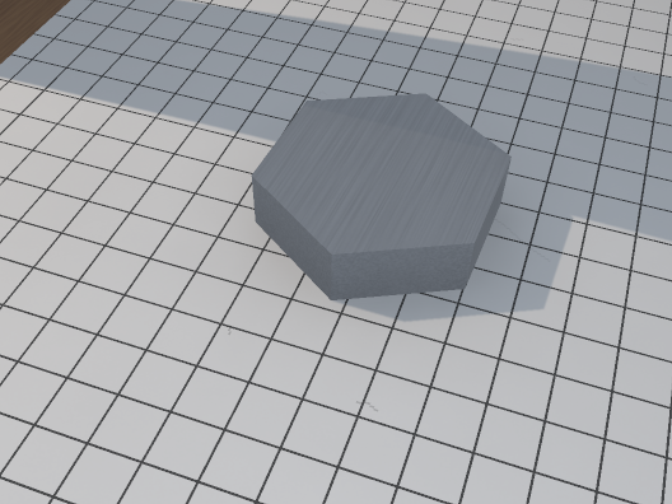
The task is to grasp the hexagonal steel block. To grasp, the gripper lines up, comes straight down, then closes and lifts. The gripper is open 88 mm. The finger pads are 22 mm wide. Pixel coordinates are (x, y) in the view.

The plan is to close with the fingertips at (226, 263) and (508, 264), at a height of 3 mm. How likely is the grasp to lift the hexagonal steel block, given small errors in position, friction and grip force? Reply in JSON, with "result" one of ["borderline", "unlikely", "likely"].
{"result": "borderline"}
